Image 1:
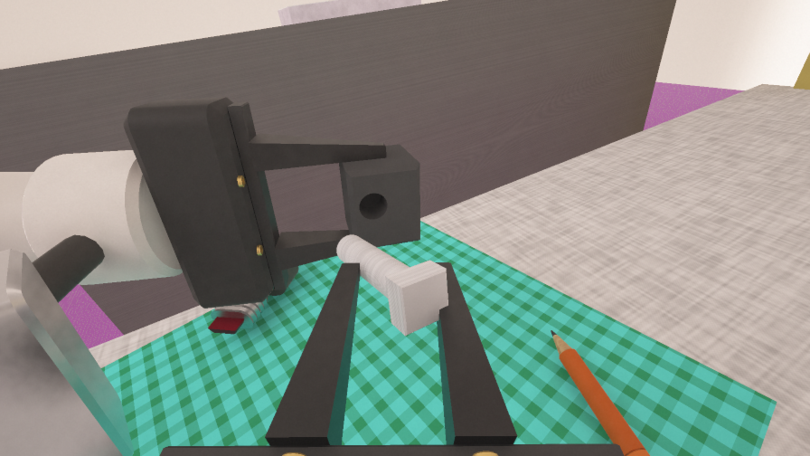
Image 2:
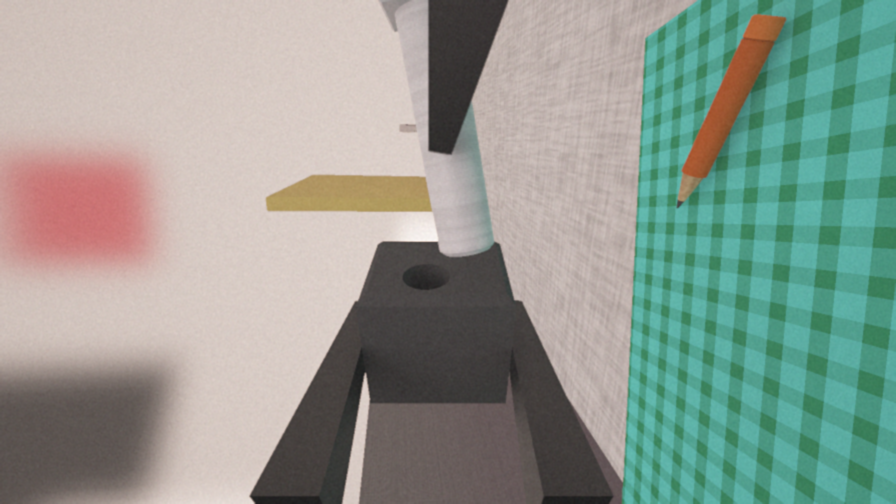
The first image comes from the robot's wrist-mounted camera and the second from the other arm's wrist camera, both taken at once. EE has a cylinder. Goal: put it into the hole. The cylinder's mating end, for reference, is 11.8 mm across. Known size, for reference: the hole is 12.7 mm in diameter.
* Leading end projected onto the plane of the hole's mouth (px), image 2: [466, 307]
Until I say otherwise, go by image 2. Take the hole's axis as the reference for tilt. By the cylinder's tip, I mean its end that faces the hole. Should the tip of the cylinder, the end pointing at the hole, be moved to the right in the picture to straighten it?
No
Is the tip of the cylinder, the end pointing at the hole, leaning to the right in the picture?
Yes
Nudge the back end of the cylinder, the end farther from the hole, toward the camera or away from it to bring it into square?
Toward the camera
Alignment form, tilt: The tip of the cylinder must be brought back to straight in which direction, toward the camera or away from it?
The tip must be brought back 16.8° away from the camera.
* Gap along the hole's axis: 15.4 mm
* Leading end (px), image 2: [467, 250]
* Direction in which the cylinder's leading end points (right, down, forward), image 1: [-0.52, -0.22, 0.83]
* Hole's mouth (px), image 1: [373, 206]
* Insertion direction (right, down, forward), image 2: [0.00, 0.87, 0.49]
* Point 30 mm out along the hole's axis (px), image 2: [422, 164]
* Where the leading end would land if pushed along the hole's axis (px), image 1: [345, 231]
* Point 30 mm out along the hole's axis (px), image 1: [388, 238]
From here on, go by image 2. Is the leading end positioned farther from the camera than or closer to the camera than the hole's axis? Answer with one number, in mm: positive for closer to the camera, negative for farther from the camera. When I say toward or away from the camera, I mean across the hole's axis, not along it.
13.8
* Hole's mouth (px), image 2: [426, 276]
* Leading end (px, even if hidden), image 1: [349, 248]
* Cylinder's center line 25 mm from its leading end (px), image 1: [377, 267]
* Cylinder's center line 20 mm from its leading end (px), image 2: [451, 155]
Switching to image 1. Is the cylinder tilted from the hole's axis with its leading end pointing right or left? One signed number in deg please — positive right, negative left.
-18.3
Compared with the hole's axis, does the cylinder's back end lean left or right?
Right
